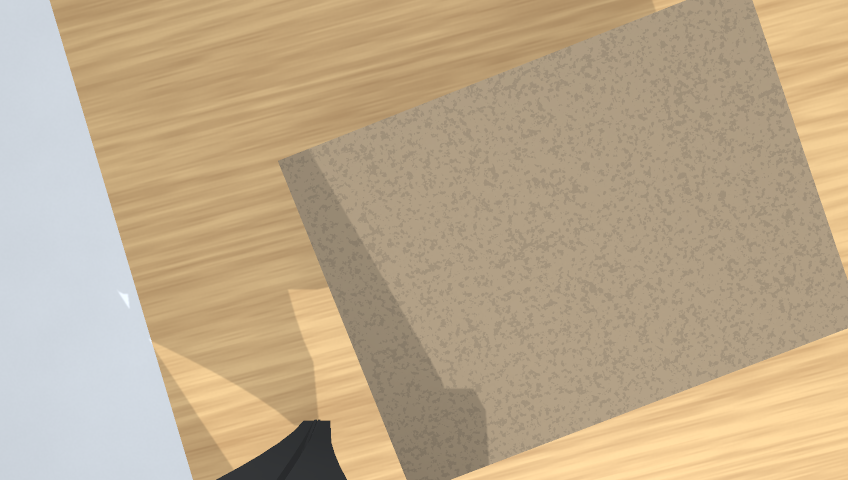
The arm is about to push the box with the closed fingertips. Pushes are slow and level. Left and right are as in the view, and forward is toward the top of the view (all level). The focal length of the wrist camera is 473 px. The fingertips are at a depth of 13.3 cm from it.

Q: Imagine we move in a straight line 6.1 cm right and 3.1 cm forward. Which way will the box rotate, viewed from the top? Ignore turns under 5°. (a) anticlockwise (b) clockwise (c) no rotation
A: a

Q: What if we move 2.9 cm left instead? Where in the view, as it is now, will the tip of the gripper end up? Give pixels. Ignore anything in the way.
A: (216, 446)

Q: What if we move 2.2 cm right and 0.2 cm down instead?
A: (395, 443)
